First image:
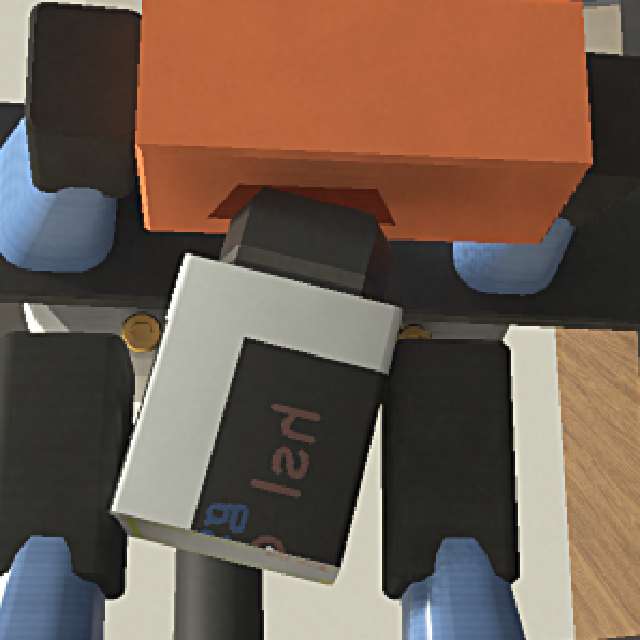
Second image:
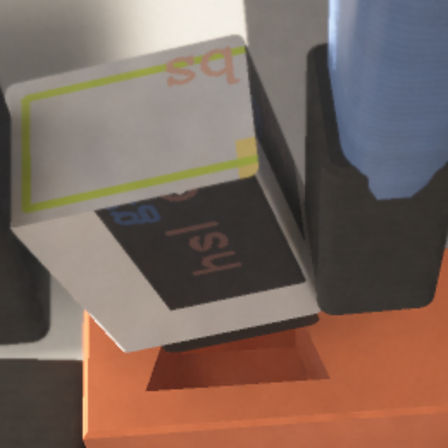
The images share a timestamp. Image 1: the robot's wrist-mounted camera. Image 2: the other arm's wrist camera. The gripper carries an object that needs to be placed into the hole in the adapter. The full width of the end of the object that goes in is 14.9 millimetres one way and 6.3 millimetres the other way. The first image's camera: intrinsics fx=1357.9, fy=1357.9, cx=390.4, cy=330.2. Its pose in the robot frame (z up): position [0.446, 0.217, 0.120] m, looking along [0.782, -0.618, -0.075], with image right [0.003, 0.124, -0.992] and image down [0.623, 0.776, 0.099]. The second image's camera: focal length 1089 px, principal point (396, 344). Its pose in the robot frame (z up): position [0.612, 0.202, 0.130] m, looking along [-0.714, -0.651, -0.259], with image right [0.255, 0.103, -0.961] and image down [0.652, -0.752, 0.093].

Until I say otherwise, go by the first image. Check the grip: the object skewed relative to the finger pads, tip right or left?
right
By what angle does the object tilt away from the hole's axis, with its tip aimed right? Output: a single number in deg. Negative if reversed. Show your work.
Tip at (317, 212)
30 mm back along its center line: (226, 548)
If it were straight, that would be at (316, 559)
The difference has a component of 89.6 px left
At about 12.52 px/mm, that's 89.6 / 12.52 = 7.2 mm
Its back end leans asin(7.2 / 30) = 14° that way, so its tip points right
Answer: 14
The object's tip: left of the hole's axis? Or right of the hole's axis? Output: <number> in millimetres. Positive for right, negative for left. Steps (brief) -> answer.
Tip at (317, 212), hole at (305, 204)
Gap along the axis ≈ 1.8 mm
Pushed straight in, it lands at (317, 193)
Its miss has a component of 12.3 px right
Scale that way ≈ 11.37 px/mm
Offset = 12.3 / 11.37 = 1.1 mm
Answer: 1.1
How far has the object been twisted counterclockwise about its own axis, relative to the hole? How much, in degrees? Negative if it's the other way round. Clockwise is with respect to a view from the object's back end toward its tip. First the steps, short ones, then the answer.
Across its tip, its midline runs from (245, 194) to (389, 230)
Matched to the hole, that would run from (245, 193) to (389, 231)
So it's rolled about 2° counterclockwise
Answer: 2
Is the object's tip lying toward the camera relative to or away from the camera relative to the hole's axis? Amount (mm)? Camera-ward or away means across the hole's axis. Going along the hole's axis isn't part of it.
2.6 mm toward
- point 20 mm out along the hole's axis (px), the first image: (303, 423)
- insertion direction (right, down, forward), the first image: [-0.01, -0.95, 0.30]
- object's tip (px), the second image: (243, 313)
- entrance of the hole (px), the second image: (236, 347)
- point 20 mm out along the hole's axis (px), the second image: (225, 234)
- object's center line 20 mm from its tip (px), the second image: (174, 203)
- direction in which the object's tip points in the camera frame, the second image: [0.15, 0.41, 0.90]
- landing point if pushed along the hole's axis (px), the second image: (244, 321)
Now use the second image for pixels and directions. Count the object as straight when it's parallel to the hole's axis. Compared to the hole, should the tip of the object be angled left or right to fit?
Left.
